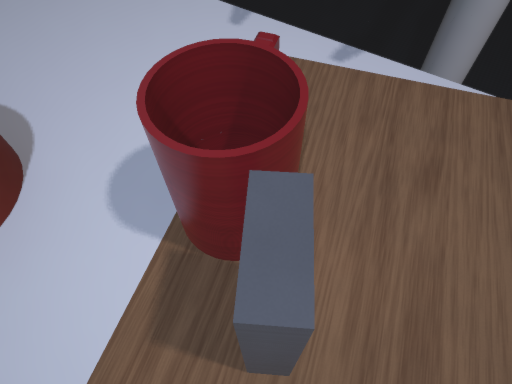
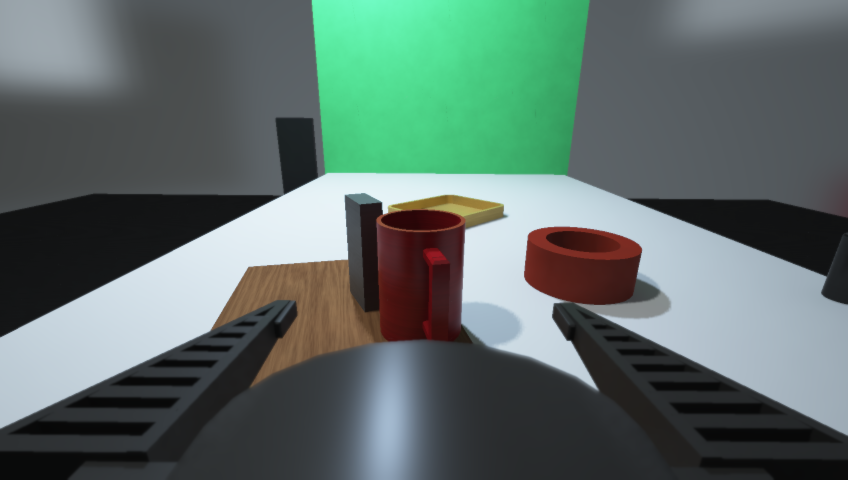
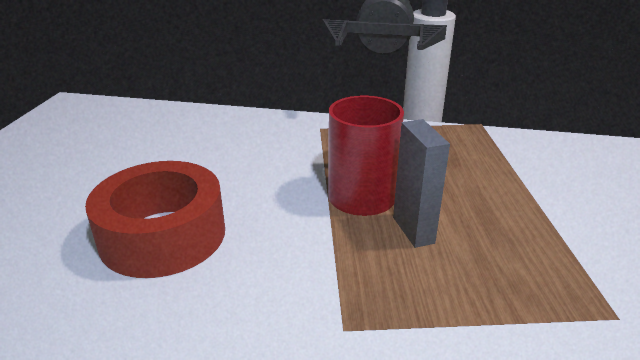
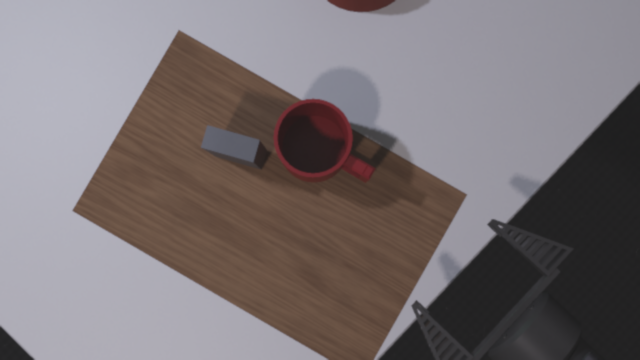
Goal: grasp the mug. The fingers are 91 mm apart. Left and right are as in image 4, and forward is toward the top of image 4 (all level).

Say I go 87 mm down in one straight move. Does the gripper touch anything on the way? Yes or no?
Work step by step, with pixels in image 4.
Path of the gripper's tip: [452, 262] to [438, 258]
Height above the table: 108 mm to 21 mm
After 70 mm, the body of the gripper hits the table at [491, 310].
Answer: Yes
